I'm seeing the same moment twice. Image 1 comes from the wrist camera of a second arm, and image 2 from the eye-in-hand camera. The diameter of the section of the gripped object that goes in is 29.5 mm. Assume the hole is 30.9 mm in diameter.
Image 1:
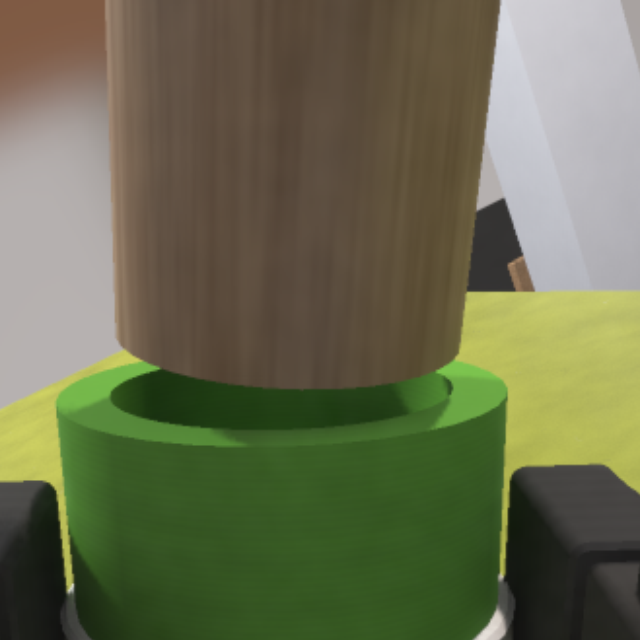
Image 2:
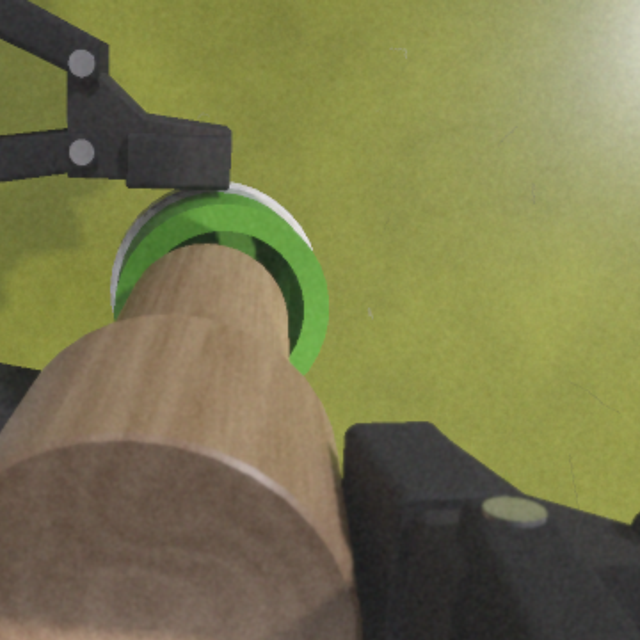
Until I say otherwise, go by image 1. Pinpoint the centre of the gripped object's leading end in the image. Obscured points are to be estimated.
(288, 332)
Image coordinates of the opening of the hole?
(281, 386)
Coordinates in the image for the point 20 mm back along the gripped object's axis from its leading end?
(298, 82)
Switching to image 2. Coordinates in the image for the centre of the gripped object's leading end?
(206, 324)
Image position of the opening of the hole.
(221, 314)
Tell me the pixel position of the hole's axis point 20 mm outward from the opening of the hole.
(229, 343)
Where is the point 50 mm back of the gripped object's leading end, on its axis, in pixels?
(179, 438)
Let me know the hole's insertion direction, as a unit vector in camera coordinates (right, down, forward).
[0.00, -0.37, 0.93]
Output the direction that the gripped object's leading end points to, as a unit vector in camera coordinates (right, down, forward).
[0.12, -0.42, 0.90]
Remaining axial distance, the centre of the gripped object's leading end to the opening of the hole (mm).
5.4 mm
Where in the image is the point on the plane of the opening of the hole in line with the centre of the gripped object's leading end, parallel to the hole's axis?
(204, 317)
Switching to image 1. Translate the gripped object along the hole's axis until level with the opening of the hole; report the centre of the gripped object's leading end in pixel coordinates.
(289, 393)
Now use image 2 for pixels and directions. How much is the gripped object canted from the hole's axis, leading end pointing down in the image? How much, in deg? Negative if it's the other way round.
-3
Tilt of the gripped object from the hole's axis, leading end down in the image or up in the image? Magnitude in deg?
up, 3°
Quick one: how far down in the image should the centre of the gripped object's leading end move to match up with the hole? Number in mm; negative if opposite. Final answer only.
-0.6
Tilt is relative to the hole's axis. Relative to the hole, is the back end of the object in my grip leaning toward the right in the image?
No
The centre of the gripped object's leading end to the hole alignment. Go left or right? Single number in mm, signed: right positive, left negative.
3.2
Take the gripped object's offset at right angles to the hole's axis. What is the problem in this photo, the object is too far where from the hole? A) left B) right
A
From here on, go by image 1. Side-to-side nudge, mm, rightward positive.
-0.7 mm
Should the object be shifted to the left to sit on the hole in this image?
Yes
